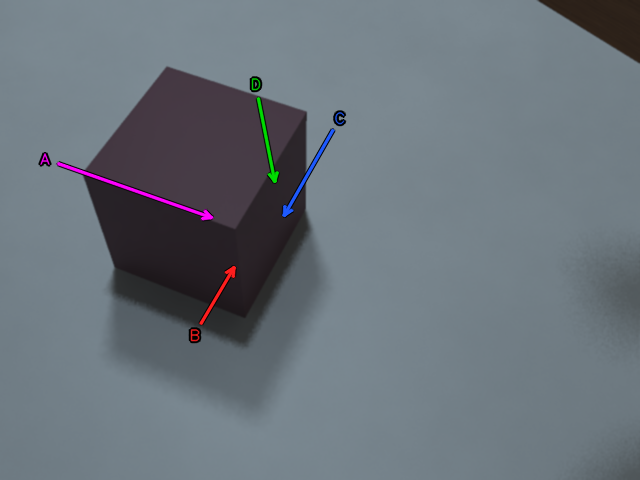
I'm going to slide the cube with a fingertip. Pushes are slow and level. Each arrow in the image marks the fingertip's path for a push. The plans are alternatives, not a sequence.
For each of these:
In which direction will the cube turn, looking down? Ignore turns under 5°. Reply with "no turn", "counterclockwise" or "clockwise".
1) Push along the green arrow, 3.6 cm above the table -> clockwise
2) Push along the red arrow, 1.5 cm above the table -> counterclockwise
